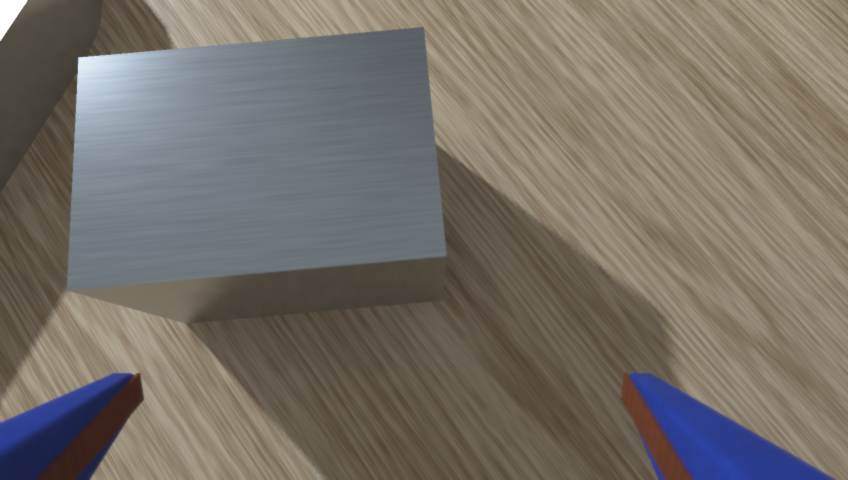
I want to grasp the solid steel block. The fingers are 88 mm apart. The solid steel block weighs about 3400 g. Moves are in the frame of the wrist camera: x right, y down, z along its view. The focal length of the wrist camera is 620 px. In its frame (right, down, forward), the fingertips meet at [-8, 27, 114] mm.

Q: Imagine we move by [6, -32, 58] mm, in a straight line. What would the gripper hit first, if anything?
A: The solid steel block

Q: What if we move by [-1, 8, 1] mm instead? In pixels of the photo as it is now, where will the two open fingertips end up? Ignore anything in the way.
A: [140, 426] and [615, 427]

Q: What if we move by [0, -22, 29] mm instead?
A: [199, 261] and [581, 260]

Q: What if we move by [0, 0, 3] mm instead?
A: [150, 381] and [616, 381]

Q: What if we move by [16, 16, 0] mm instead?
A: [228, 473] and [708, 474]

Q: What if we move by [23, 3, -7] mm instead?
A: [257, 411] and [769, 411]

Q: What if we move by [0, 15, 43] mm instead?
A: [220, 405] and [567, 405]

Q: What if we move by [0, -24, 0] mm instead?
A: [142, 258] and [622, 256]

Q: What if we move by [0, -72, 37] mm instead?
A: [211, 56] and [572, 52]
